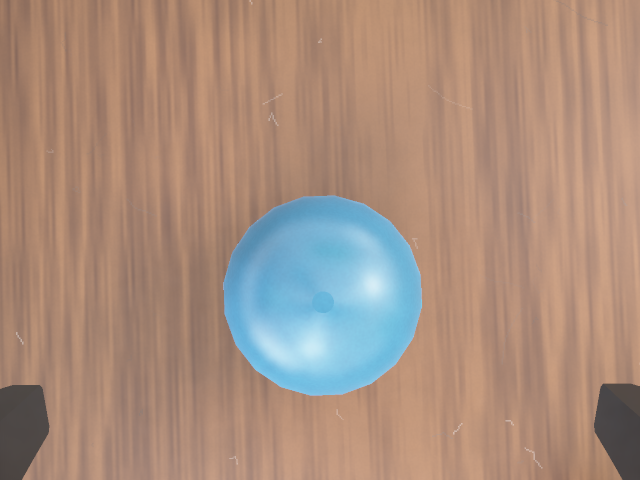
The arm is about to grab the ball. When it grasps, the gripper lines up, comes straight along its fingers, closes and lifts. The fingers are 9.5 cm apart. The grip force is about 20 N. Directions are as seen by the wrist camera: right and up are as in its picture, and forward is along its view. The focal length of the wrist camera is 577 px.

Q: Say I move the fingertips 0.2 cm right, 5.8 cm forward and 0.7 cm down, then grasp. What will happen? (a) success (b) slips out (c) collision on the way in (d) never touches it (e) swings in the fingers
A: b
